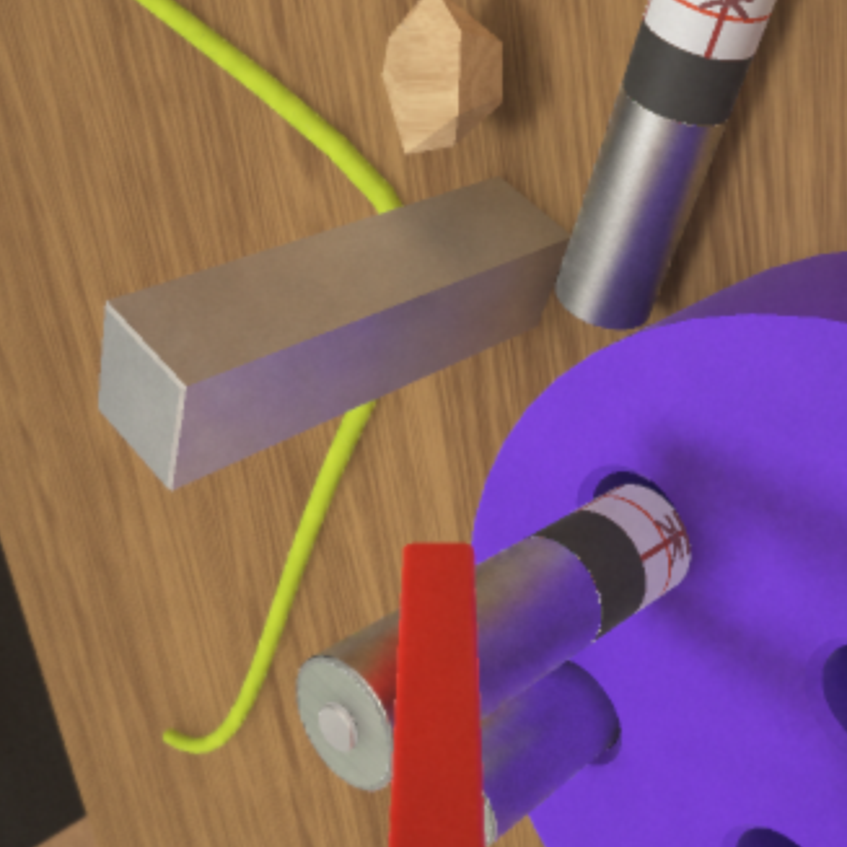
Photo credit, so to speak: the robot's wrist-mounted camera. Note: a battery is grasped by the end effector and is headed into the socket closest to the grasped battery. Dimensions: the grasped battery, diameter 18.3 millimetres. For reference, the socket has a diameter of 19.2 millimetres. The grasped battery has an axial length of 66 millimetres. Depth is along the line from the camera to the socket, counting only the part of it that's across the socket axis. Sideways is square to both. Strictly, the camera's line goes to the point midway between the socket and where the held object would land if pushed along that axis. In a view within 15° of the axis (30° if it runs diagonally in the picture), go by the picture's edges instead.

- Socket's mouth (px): (630, 529)
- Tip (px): (643, 537)
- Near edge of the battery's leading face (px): (679, 513)
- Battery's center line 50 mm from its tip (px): (426, 672)
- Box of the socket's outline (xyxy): [585, 475, 677, 582]
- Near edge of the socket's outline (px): (664, 506)
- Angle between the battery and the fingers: 43.8 degrees
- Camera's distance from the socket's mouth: 20.1 cm
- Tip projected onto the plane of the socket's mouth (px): (651, 532)
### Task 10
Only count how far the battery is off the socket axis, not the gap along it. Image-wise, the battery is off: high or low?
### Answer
Low
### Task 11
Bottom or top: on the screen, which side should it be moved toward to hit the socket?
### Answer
top
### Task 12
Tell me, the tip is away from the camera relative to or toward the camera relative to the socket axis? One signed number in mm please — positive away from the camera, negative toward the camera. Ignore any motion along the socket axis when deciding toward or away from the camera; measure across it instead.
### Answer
-3.9
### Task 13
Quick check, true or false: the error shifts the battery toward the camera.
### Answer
True
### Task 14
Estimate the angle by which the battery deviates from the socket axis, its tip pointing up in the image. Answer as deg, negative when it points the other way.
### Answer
-1.5
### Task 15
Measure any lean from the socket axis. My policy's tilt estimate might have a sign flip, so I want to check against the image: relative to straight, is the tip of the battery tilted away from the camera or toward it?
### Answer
The tip is tilted away from the camera.
